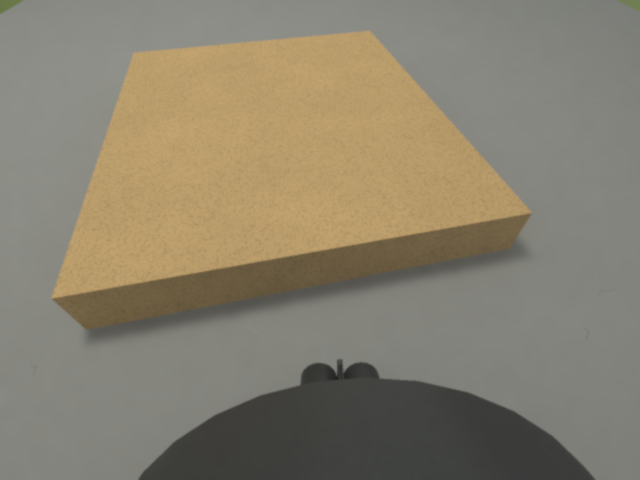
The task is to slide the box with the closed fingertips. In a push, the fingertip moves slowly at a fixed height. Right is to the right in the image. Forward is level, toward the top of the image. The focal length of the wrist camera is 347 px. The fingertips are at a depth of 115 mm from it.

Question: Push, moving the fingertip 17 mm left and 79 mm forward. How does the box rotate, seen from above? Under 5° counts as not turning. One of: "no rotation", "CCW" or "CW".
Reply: no rotation
